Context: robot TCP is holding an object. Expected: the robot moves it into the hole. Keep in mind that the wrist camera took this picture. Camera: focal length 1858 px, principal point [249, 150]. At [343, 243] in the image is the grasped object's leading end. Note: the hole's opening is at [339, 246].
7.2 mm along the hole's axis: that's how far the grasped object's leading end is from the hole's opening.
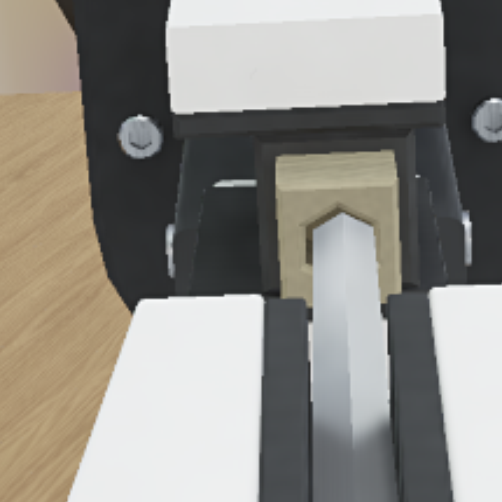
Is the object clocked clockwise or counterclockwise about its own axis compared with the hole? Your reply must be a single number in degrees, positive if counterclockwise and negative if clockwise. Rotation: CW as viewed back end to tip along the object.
0

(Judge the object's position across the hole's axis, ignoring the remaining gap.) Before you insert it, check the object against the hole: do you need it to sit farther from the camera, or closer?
Farther

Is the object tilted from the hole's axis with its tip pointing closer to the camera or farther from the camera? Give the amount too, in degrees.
0°

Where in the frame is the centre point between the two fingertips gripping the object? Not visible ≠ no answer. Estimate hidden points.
[353, 452]

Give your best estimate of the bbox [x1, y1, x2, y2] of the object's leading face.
[313, 213, 374, 274]

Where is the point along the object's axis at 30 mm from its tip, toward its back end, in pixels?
[354, 482]

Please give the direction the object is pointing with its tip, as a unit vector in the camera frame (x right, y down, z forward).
[0.03, -0.31, 0.95]

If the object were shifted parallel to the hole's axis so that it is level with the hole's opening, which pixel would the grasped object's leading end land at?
[341, 203]

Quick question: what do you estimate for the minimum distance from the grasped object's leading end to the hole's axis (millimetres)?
3 mm
